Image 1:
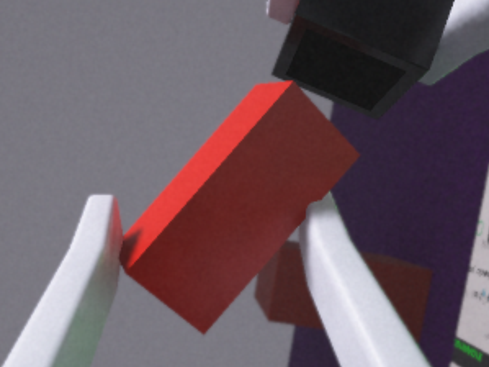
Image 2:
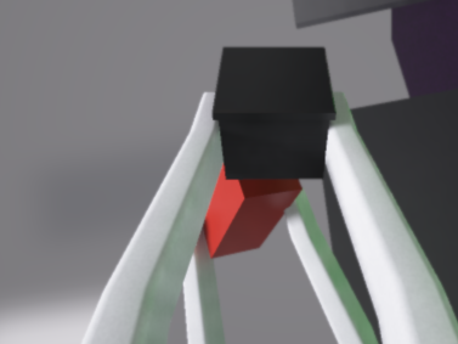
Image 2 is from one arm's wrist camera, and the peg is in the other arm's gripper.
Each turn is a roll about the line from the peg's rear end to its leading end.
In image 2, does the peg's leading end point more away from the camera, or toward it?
toward
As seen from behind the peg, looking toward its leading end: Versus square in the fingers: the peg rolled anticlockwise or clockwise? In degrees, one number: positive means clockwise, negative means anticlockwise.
21
